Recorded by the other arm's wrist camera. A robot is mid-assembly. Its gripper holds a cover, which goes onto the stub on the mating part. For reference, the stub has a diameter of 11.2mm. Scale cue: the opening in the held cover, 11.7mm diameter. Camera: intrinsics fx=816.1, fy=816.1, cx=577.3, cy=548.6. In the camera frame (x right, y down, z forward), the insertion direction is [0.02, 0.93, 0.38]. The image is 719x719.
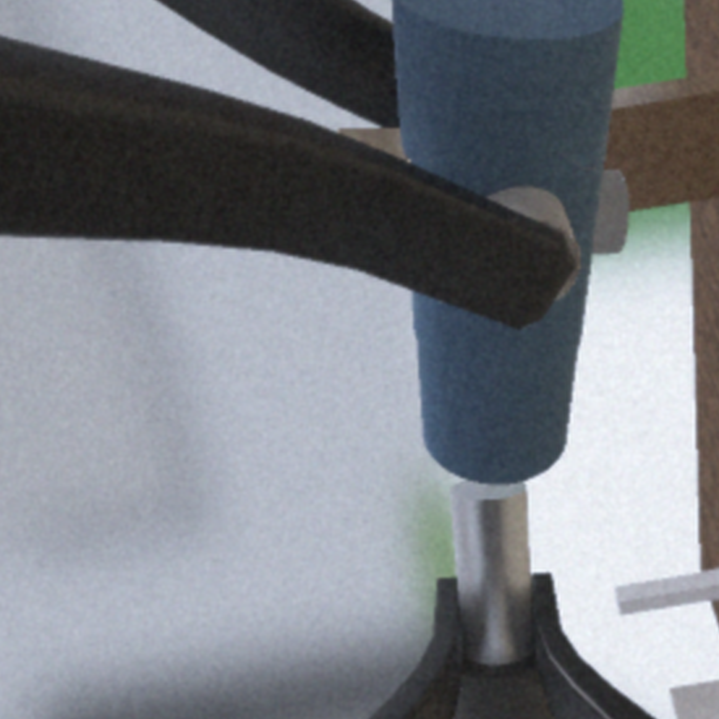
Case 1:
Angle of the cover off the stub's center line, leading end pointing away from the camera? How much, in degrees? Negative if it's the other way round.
30
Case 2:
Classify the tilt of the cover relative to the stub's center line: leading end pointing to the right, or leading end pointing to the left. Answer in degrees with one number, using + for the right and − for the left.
-4
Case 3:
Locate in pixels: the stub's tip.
(488,487)
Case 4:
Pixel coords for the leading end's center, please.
(495,433)
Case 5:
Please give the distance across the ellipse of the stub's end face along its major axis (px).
78
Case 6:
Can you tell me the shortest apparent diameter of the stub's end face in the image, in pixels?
23
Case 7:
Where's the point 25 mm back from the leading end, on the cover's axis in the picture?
(500,278)
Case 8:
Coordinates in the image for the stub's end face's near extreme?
(489,499)
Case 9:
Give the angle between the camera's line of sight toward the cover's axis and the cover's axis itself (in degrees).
46
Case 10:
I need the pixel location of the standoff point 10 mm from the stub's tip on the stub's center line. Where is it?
(484,419)
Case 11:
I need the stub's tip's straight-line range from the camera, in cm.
12.0 cm
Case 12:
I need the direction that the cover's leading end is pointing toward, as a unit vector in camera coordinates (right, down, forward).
[-0.10, 0.62, 0.78]
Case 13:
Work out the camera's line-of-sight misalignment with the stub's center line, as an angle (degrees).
72
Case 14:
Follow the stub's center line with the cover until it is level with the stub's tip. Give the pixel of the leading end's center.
(498,487)
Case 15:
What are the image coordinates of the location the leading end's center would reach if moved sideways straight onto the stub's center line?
(484,433)
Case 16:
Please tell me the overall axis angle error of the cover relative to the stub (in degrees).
30
